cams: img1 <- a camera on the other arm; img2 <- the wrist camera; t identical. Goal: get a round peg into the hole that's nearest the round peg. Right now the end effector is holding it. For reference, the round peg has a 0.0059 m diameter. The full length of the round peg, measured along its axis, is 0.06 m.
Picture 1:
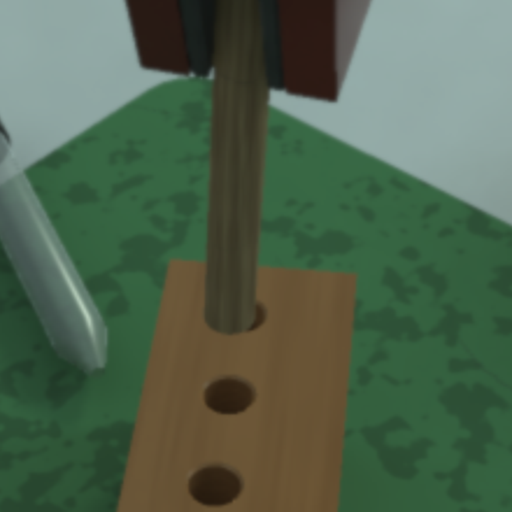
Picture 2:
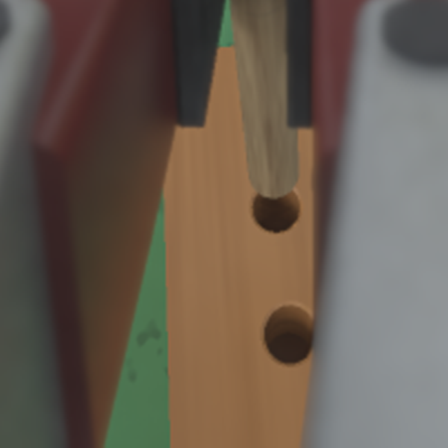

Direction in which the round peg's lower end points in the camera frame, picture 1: [0.03, 0.71, 0.71]
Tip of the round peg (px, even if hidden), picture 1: [228, 320]
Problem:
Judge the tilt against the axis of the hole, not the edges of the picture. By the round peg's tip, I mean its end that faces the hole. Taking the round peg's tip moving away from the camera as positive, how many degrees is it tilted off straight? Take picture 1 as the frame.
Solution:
3°
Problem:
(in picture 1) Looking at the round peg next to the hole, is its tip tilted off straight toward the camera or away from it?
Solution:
Its tip is tilted off away from the camera.
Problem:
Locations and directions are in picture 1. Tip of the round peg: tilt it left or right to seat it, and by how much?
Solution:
Right by 2°
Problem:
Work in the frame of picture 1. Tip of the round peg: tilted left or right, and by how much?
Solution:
Left by 2°
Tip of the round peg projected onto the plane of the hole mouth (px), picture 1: [227, 453]
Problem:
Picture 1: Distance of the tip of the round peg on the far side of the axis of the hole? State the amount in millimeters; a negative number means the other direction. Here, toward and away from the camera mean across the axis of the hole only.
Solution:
5.1
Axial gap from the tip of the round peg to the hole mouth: 23.3 mm
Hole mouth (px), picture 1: [214, 483]
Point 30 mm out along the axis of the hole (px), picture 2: [277, 104]
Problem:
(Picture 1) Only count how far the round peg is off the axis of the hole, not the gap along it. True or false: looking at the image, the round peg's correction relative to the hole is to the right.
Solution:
False
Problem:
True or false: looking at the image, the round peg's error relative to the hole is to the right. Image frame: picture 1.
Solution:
True
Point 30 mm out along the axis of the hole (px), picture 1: [215, 307]
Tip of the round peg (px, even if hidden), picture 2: [273, 174]
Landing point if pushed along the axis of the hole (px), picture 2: [273, 247]
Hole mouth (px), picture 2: [276, 206]
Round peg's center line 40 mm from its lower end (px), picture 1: [243, 41]
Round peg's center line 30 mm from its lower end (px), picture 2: [263, 31]
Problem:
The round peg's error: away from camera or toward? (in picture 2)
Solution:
Toward the camera.
